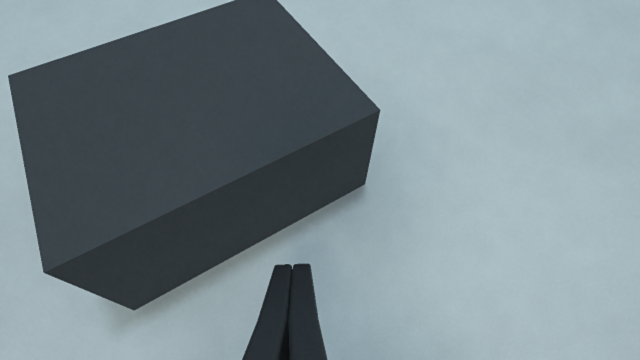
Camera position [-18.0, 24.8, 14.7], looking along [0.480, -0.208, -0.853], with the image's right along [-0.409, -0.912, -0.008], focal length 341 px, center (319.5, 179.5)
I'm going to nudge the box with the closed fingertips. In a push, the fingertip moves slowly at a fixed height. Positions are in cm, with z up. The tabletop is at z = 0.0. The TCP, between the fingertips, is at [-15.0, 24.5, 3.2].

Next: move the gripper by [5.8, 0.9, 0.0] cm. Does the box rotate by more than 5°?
No

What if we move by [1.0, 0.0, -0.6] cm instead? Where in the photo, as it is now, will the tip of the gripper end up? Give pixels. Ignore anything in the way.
[285, 268]

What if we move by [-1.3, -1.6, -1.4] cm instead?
[350, 313]

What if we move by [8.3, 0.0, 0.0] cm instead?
[224, 116]

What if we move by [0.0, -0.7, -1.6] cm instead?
[314, 291]

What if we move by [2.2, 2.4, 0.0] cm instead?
[207, 258]
